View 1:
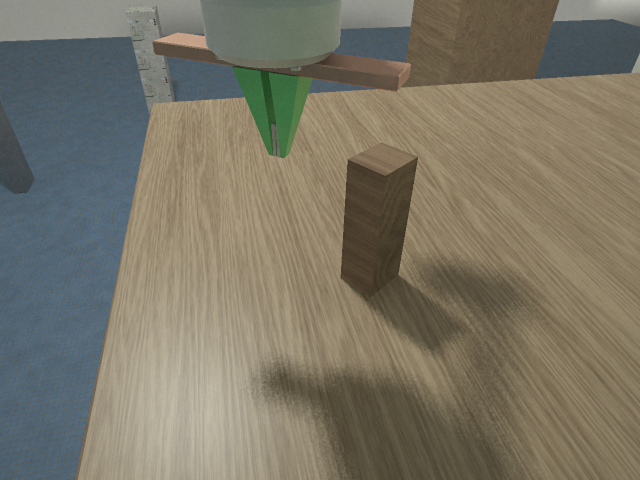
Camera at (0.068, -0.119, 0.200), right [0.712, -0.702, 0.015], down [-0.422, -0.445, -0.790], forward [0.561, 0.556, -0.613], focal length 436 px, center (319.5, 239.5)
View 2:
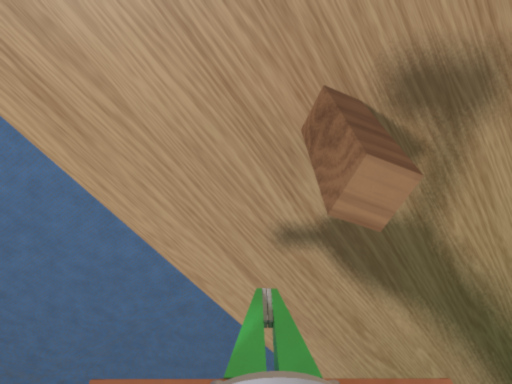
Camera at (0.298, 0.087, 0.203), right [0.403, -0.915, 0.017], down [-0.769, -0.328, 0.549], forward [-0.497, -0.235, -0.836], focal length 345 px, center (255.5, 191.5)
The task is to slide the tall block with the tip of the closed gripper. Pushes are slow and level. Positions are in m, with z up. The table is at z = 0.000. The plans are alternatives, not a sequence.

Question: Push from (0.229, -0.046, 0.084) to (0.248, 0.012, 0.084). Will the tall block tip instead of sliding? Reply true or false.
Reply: true

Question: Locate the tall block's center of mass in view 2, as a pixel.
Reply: (347, 147)

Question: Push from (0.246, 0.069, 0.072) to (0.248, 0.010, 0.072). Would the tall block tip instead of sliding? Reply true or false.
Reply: true
